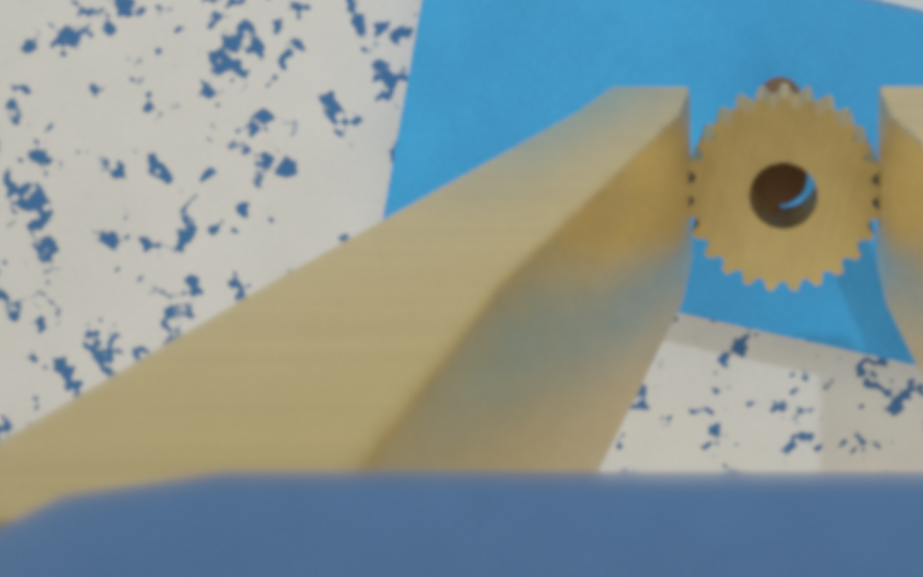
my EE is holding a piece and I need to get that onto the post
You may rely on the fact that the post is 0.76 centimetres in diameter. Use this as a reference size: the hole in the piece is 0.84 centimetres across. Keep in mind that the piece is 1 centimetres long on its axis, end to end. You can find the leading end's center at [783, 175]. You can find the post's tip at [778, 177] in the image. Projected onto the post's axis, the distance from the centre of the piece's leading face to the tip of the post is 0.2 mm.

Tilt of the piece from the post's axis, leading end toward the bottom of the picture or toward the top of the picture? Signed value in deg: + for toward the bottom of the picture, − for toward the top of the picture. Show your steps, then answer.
Leading end at [783, 175]
10 mm back along its center line: [783, 196]
If it were straight, that would be at [783, 196]
The difference has a component of 0.4 px toward the top of the picture
At about 7.97 px/mm, that's 0.4 / 7.97 = 0.1 mm
Its tail end leans asin(0.1 / 10) = 1° that way, so its leading end points toward the bottom of the picture
So: 1

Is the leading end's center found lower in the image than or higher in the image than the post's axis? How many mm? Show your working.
Leading end at [783, 175], post at [778, 177]
Gap along the axis ≈ 0.2 mm
Pushed straight on, it lands at [783, 175]
Its miss has a component of 2.1 px toward the top of the picture
Scale that way ≈ 7.49 px/mm
Offset = 2.1 / 7.49 = 0.3 mm
So: higher, 0.3 mm

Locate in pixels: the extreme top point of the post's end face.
[778, 148]

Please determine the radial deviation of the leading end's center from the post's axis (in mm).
0.8 mm
